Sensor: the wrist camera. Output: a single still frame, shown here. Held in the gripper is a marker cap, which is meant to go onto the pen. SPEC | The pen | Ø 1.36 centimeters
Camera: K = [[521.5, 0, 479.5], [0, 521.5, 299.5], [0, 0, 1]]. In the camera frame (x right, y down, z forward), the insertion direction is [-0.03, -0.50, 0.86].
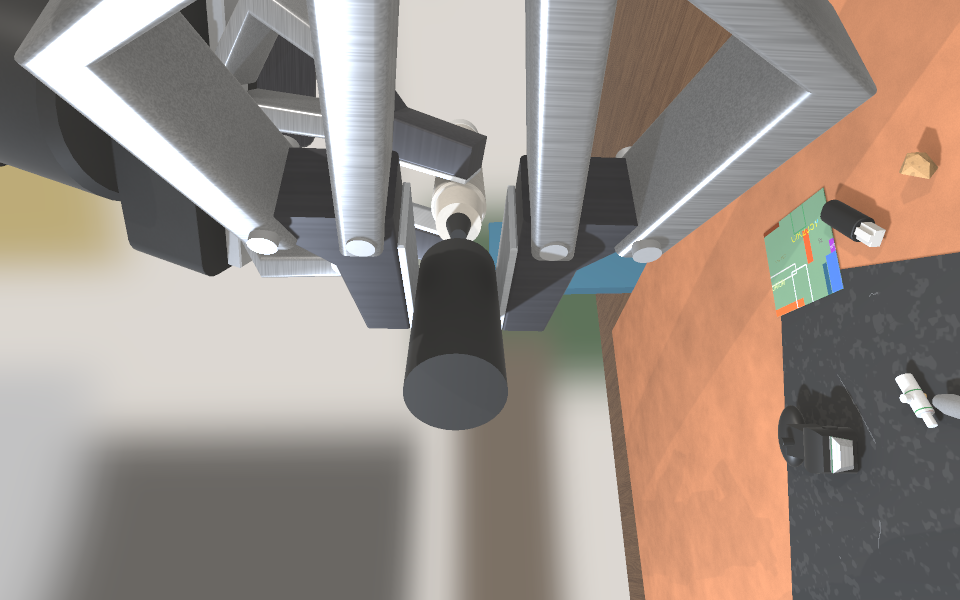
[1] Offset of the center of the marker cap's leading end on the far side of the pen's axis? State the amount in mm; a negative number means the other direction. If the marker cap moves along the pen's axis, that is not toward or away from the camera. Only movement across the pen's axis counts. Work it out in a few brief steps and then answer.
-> Leading end at [457, 271], pen at [458, 236]
Gap along the axis ≈ 15.0 mm
Pushed straight on, it lands at [457, 244]
Its miss has a component of 8.1 px away from the camera
Scale that way ≈ 3.6 px/mm
Offset = 8.1 / 3.6 = 2.2 mm
Final answer: +2.2

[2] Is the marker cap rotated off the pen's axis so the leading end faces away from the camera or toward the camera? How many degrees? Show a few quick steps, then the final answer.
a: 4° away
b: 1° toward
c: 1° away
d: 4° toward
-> If it were straight, the marker cap would be seen about 27° from end-on
It's seen about 31° from end-on
Its back end leans 31 - 27 = 4° away from the camera, so its leading end points toward the camera
Final answer: d

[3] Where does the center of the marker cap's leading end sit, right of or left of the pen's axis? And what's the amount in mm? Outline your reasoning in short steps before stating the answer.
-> Leading end at [457, 271], pen at [458, 236]
Gap along the axis ≈ 15.0 mm
Pushed straight on, it lands at [457, 244]
Its miss has a component of 0.2 px left
Scale that way ≈ 3.91 px/mm
Offset = 0.2 / 3.91 = 0.1 mm
Final answer: Left, 0.1 mm

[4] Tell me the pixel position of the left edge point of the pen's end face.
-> [450, 236]

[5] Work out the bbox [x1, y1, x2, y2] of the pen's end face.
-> [450, 229, 466, 244]

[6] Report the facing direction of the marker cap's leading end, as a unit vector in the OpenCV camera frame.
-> [-0.03, -0.56, 0.83]

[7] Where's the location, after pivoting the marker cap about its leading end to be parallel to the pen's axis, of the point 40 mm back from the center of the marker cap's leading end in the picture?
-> [455, 381]
